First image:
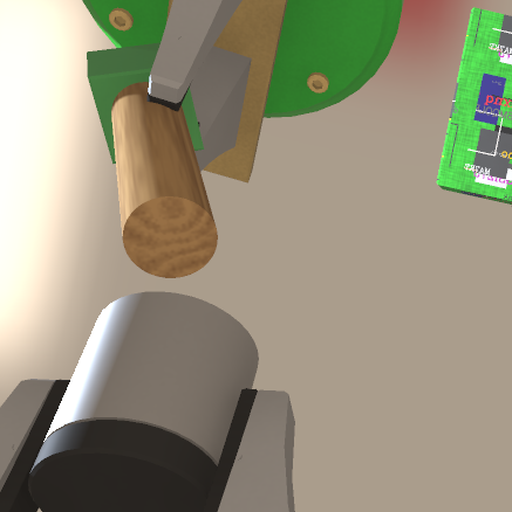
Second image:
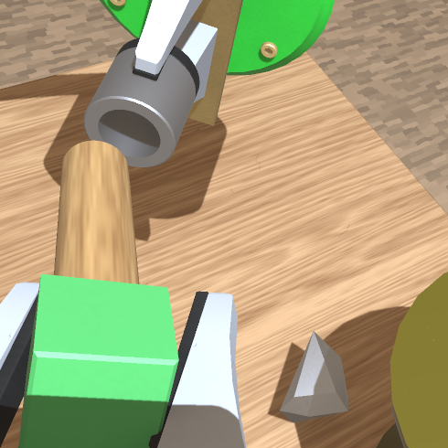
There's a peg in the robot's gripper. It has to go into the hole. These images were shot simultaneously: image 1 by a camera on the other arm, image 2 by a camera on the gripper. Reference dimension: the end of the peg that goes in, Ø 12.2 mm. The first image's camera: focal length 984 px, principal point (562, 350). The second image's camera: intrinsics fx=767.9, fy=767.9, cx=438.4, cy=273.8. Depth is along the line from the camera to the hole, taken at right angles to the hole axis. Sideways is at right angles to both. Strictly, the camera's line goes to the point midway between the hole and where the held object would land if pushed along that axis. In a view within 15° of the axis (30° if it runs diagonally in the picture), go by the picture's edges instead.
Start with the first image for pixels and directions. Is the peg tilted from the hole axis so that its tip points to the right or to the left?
Right
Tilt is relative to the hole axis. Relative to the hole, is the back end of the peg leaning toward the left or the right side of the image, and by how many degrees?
Toward the left side, 12 degrees
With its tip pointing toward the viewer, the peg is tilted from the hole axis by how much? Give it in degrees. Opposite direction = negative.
24
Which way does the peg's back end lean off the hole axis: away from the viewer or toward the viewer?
Away
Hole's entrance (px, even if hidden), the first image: (179, 345)
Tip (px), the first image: (171, 238)
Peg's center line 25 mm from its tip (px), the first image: (159, 174)
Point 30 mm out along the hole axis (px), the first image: (231, 196)
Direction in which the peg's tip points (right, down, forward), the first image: [0.39, 0.49, -0.78]
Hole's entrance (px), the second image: (129, 134)
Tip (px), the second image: (95, 169)
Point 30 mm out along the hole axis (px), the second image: (84, 229)
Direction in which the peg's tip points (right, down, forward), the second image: [-0.35, -0.51, 0.78]
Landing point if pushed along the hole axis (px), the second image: (123, 113)
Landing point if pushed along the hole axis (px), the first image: (132, 334)
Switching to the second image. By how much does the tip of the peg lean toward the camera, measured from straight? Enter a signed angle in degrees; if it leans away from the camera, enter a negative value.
-25°
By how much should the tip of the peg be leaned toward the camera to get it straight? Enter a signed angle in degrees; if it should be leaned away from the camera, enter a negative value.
25°
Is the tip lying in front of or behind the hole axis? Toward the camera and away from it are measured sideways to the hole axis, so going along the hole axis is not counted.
In front
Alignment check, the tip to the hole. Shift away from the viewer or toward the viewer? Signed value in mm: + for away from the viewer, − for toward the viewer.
5
